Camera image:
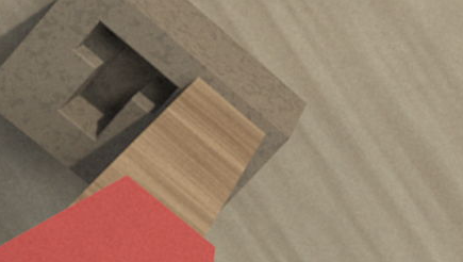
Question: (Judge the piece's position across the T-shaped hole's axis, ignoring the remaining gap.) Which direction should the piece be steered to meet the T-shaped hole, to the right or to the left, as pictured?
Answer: It should be steered to the left.
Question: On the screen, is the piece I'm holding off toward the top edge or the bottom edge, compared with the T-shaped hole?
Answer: bottom
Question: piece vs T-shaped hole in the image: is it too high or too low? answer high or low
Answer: low
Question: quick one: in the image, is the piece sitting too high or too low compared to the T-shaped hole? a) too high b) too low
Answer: b
